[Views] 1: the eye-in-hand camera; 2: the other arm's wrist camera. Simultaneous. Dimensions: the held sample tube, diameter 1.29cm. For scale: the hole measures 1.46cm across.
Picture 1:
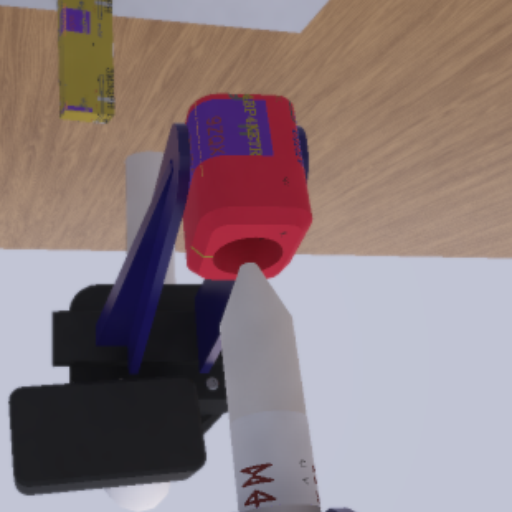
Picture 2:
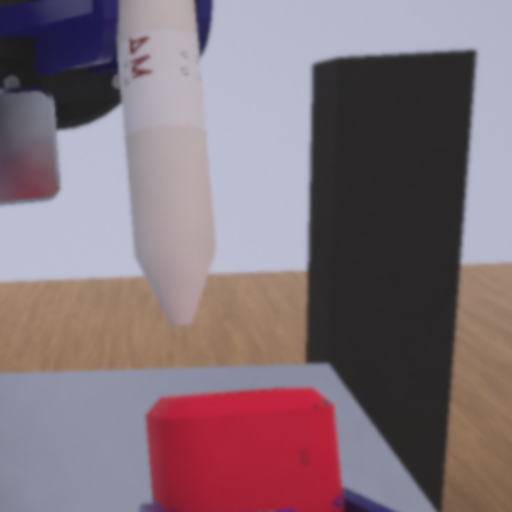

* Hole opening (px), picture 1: x=247, y=256
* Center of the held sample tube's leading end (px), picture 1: x=248, y=267
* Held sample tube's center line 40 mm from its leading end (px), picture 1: x=275, y=481
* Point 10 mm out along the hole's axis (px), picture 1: x=252, y=299
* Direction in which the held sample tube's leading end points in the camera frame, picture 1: [-0.05, -0.92, 0.38]
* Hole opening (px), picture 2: x=233, y=392
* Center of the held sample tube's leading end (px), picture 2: x=181, y=325
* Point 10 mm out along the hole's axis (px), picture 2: x=227, y=320
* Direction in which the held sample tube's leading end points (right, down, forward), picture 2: [0.08, 0.99, -0.07]
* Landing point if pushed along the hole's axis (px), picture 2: x=187, y=394
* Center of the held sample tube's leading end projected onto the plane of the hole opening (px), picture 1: x=242, y=217
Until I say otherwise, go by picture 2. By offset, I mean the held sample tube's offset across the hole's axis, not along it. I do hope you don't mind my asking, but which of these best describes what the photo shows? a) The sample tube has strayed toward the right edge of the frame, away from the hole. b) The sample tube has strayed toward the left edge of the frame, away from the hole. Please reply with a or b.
b
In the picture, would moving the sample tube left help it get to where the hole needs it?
No
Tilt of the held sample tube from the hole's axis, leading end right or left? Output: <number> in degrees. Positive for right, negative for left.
0
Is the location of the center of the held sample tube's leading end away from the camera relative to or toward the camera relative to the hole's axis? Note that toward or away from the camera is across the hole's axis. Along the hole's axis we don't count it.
Away
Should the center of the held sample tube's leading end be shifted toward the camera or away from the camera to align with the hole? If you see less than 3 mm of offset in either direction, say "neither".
Toward
